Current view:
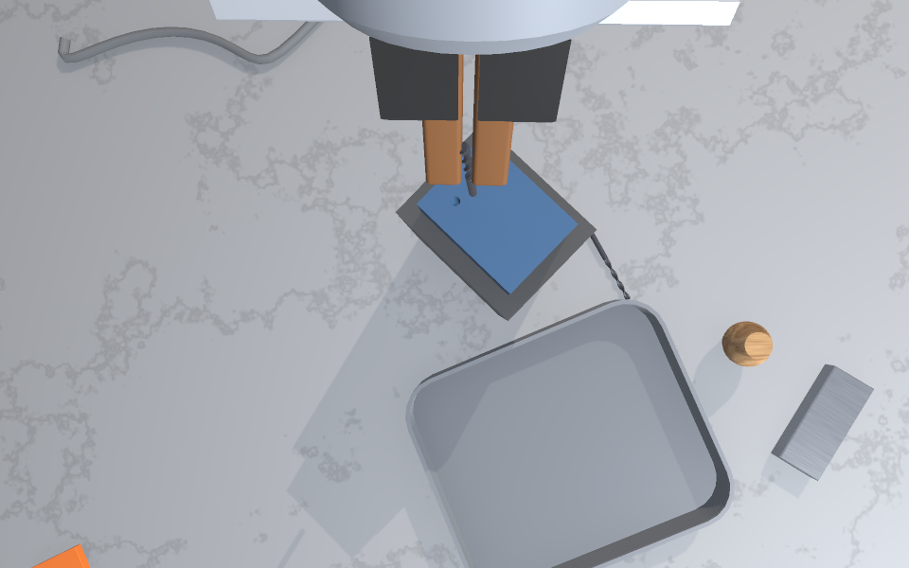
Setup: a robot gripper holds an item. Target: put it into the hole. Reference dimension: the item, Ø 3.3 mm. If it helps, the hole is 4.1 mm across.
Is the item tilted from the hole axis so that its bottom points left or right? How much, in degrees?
right, 2.2°
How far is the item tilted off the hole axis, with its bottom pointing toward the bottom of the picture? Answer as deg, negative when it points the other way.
0.7
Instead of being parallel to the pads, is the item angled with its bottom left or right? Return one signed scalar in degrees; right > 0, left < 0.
3.9
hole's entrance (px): (455, 201)
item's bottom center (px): (472, 192)
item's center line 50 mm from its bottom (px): (464, 149)
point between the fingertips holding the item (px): (466, 169)
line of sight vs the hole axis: 12.6°
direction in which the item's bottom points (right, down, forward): [0.09, 0.05, 1.00]
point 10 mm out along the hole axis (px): (454, 195)
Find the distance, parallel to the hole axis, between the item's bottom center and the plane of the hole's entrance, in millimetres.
Unclear from nearly end-on: roughly 3 to 23 mm. A look from the side would settle it.
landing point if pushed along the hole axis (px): (473, 201)
